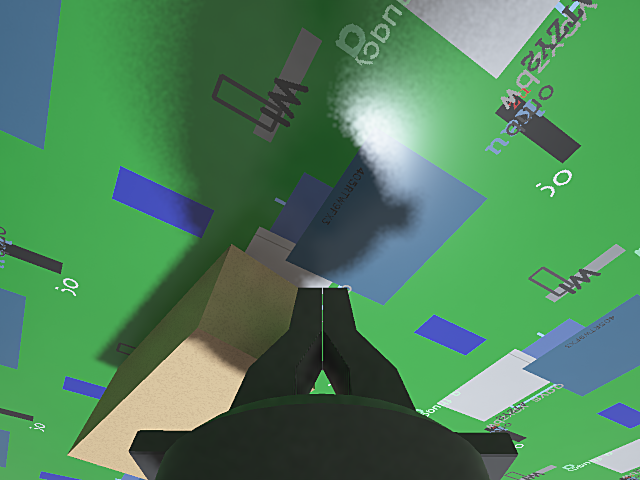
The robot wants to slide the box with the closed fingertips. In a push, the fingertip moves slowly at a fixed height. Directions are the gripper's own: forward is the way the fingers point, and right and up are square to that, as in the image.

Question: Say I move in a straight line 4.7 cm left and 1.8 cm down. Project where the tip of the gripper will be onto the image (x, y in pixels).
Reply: (219, 336)

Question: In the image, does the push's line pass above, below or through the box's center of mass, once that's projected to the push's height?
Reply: Above it

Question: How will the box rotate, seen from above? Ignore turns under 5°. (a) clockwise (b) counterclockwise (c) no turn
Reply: b
